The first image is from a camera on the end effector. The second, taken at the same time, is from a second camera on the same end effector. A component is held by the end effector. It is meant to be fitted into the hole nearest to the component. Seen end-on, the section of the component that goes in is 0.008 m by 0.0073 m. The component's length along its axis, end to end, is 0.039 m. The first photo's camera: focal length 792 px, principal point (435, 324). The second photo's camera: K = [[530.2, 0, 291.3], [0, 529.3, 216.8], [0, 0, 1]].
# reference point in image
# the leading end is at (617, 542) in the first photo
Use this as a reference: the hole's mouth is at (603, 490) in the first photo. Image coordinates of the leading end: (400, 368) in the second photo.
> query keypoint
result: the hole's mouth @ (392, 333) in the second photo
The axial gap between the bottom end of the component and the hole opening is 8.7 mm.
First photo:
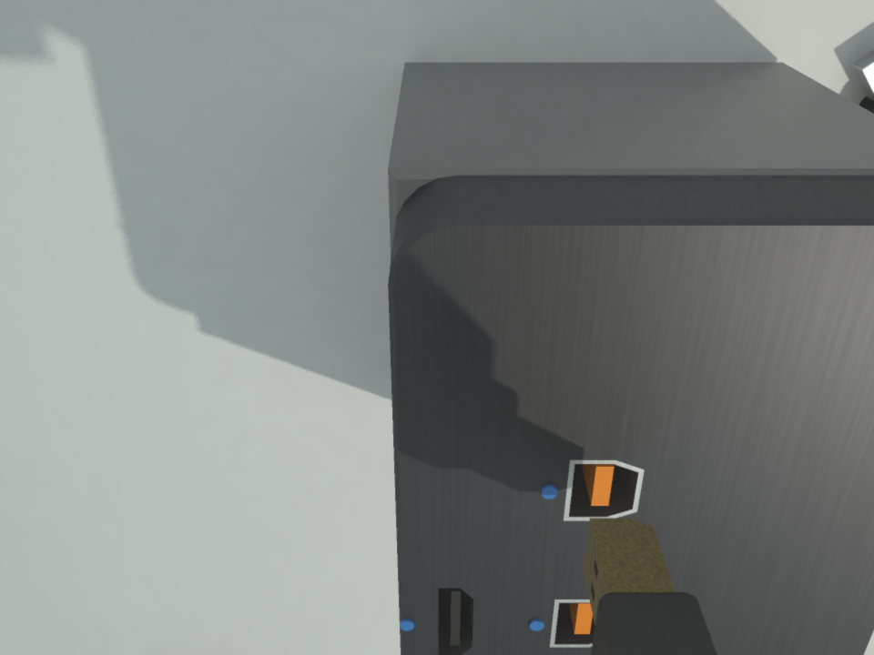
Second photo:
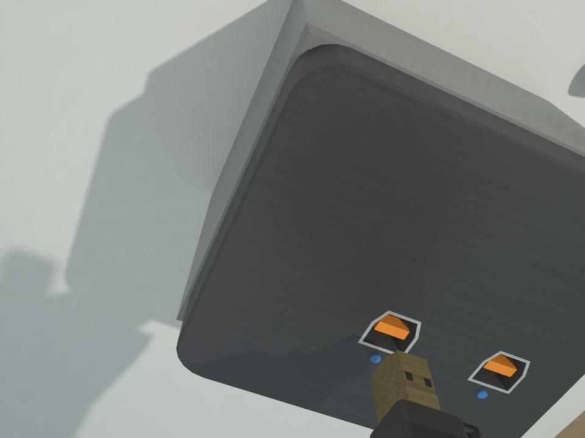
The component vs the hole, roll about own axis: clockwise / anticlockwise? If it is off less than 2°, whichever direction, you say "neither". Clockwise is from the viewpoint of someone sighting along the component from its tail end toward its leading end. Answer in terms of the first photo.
neither
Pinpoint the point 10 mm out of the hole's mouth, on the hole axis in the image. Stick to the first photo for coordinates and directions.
(619, 550)
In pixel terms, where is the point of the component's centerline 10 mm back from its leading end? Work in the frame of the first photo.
(636, 612)
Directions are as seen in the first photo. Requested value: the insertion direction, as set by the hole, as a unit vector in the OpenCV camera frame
[0.00, -0.50, 0.87]
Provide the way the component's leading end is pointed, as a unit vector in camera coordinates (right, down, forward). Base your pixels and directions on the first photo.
[0.00, -0.50, 0.87]
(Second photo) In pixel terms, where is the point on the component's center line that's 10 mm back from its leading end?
(412, 415)
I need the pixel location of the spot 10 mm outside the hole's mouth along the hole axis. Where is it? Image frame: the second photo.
(402, 373)
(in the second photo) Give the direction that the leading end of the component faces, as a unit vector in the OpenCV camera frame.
[0.00, -0.50, 0.87]
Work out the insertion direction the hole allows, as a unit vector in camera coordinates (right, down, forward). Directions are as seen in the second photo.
[0.00, -0.50, 0.87]
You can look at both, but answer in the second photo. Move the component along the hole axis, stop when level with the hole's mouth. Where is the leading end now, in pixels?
(392, 333)
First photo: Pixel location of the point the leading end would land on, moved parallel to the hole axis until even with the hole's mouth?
(603, 490)
